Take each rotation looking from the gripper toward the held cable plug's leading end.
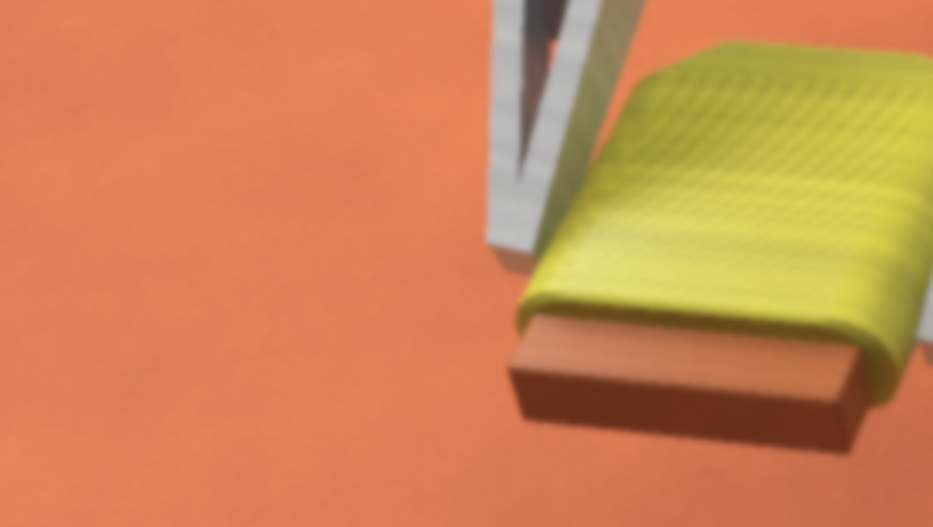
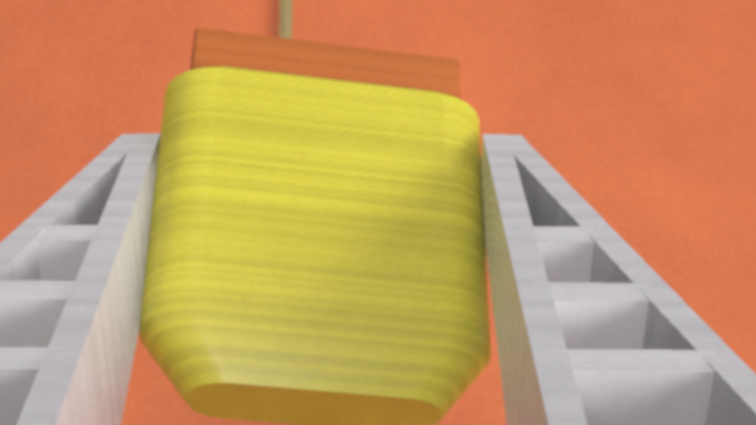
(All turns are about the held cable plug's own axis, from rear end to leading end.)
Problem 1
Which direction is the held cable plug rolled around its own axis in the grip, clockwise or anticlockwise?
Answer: clockwise
